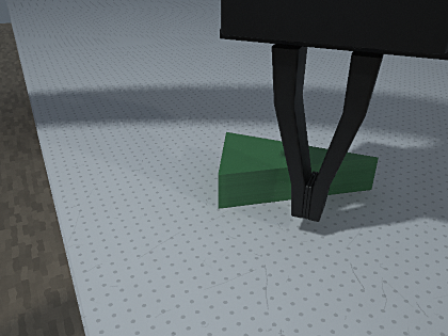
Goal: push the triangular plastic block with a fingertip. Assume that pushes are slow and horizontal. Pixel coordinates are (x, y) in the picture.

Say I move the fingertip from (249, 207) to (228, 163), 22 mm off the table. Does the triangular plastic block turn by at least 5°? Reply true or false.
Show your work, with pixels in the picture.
In the picture, it goes mostly up.
The center of mass is at (272, 169). Projected to the push's height, it's at (272, 161).
The push's line passes left of the center of mass.
Pushing up, left of the center of mass, turns it clockwise.
Answer: true
